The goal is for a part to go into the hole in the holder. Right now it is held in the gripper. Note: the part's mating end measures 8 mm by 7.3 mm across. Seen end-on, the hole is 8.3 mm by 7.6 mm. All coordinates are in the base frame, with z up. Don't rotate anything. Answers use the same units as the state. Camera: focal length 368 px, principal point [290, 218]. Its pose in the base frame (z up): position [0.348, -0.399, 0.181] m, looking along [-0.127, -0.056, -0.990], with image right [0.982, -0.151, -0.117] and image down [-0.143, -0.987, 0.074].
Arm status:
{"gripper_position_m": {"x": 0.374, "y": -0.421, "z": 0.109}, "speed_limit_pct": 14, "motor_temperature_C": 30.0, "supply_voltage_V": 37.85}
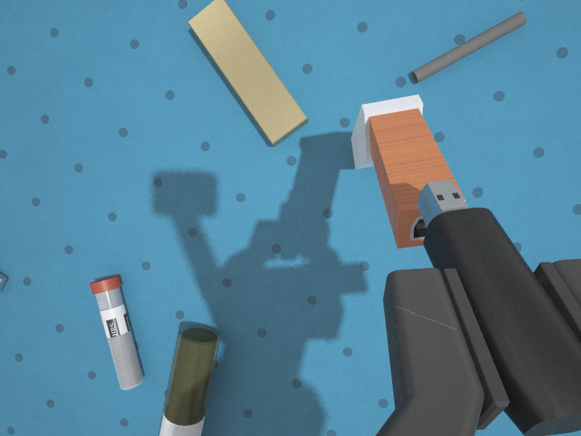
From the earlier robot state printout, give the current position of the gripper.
{"x": 0.374, "y": -0.421, "z": 0.109}

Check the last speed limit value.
14%

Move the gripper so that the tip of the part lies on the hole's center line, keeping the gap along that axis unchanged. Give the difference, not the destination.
{"x": 0.001, "y": -0.012, "z": -0.011}
